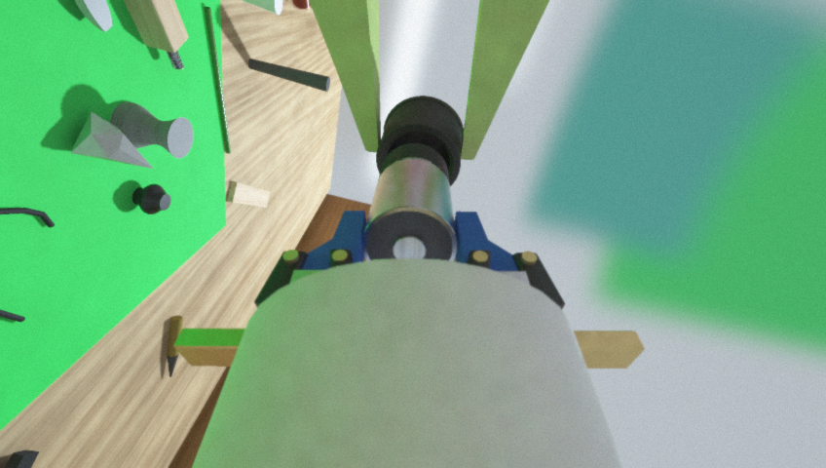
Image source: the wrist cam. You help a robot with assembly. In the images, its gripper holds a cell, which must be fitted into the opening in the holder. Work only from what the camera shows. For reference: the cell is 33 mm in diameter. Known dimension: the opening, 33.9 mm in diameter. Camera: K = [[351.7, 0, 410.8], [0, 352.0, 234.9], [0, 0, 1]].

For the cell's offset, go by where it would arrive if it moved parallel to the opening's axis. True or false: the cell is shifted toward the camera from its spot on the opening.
True

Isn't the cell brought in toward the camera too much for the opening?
Yes

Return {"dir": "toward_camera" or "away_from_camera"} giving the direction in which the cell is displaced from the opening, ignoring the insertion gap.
{"dir": "toward_camera"}

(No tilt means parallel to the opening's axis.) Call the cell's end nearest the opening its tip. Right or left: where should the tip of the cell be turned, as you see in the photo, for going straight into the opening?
right

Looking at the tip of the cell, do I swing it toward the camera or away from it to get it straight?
Toward

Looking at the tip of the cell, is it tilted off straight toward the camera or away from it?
Away

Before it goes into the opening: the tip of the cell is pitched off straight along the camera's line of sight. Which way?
Away from the lens
